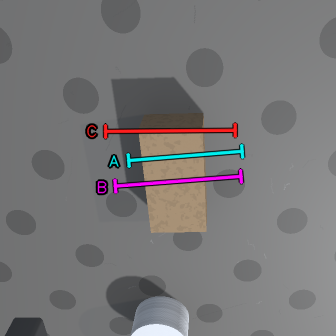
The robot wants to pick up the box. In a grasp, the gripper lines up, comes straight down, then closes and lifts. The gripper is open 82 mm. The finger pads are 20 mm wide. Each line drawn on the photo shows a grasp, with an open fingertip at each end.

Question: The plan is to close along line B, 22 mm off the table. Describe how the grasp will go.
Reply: It's held firmly, and lifts cleanly.
